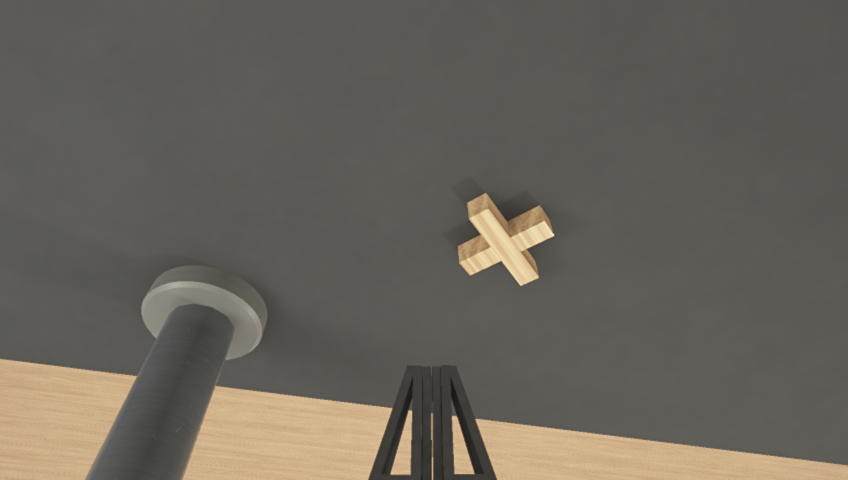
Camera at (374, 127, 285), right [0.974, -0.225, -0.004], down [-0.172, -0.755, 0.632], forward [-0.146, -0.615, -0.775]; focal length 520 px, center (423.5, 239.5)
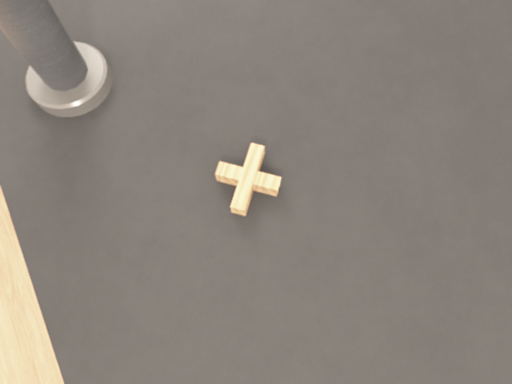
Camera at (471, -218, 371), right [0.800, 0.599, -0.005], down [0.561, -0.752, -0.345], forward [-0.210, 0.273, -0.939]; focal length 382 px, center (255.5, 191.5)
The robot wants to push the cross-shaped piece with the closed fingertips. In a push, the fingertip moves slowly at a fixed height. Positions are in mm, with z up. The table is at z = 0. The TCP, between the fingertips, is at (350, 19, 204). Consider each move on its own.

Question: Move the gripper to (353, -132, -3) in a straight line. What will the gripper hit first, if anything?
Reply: The cross-shaped piece

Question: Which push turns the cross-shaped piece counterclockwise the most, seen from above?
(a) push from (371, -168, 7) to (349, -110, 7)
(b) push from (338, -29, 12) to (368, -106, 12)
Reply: (b)

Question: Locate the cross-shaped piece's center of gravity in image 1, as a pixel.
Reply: (504, 241)
